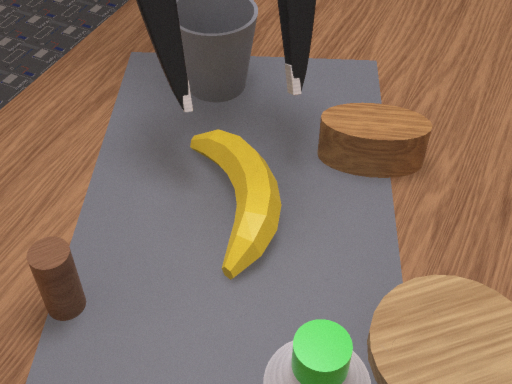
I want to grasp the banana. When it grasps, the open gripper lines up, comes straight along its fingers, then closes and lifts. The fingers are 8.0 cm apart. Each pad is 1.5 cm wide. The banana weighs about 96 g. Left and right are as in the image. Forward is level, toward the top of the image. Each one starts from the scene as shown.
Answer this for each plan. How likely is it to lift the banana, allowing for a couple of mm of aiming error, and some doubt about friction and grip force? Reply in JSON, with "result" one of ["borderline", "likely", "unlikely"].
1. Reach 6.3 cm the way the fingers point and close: {"result": "likely"}
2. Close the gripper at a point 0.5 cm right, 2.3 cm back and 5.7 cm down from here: {"result": "likely"}
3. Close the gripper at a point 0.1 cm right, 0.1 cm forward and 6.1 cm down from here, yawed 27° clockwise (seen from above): {"result": "unlikely"}
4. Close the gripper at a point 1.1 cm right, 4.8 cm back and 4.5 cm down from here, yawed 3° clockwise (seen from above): {"result": "borderline"}
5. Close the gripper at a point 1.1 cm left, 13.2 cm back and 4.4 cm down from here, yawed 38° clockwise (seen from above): {"result": "unlikely"}
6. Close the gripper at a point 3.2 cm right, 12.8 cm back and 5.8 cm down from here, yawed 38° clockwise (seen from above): {"result": "unlikely"}
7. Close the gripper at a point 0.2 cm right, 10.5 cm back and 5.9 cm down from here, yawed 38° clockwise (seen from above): {"result": "likely"}
